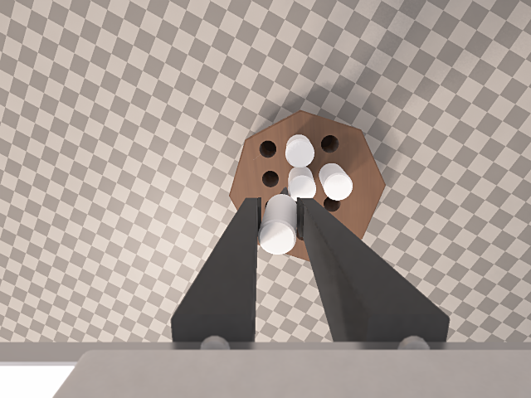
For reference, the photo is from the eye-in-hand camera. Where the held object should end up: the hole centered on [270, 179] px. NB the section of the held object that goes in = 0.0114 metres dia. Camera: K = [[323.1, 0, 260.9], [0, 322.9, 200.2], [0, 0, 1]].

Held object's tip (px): (285, 188)
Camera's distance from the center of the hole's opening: 23.8 cm
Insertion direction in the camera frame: [0.09, -0.27, 0.96]
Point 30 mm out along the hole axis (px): (267, 188)
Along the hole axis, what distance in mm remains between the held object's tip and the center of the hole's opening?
Can't tell exactly when looking along the axis: probably 8 to 33 mm. A look from the side would help.
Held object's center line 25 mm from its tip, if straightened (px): (284, 198)
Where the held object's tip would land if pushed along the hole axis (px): (285, 181)
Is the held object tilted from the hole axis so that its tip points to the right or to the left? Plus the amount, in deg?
Right, 2°
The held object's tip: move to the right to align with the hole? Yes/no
No
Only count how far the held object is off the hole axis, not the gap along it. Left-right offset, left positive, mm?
-11.4 mm
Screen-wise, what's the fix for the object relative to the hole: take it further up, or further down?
Take it further up on the screen.
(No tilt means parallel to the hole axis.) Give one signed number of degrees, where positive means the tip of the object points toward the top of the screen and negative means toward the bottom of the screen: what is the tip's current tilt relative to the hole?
3
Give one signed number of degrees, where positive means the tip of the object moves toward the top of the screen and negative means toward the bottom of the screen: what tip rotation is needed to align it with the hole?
-3
